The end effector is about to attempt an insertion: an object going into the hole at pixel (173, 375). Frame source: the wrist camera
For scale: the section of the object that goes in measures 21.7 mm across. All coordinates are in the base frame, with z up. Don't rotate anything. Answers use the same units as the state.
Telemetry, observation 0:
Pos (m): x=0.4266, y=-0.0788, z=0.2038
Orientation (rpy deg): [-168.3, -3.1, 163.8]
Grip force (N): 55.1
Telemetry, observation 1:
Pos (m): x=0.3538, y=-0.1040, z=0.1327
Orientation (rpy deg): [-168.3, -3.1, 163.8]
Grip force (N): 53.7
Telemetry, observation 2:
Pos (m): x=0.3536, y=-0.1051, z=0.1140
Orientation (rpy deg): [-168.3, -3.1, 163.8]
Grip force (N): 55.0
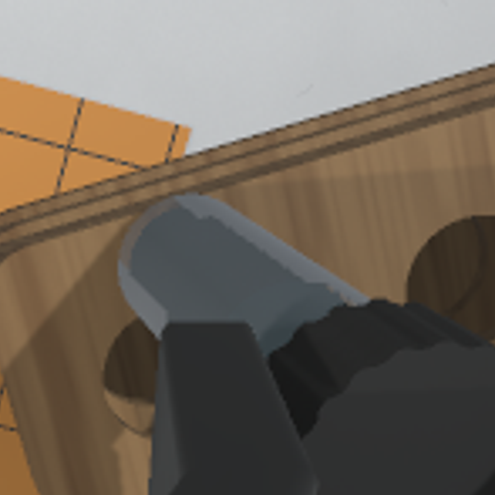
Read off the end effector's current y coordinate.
-0.1051 m
